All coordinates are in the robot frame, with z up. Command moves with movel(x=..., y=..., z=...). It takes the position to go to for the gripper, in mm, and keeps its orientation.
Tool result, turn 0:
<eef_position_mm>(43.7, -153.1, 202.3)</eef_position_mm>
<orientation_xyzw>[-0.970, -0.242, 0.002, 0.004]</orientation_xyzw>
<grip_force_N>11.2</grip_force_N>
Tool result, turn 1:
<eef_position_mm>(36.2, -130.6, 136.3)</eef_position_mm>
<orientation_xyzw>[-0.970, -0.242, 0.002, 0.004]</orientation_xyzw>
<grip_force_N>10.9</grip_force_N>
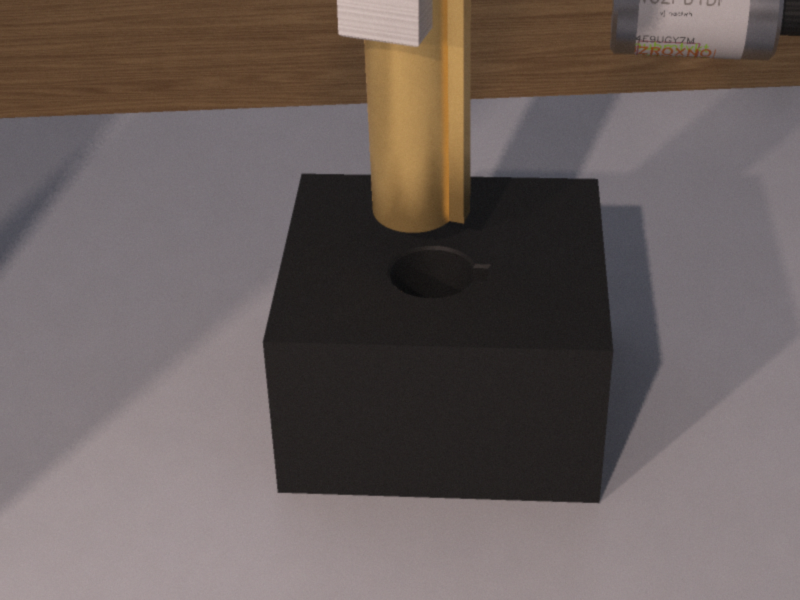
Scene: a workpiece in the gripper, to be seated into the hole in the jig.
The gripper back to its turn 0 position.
movel(x=43.7, y=-153.1, z=202.3)
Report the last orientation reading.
[-0.970, -0.242, 0.002, 0.004]
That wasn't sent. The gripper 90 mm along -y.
movel(x=36.2, y=-220.6, z=136.3)
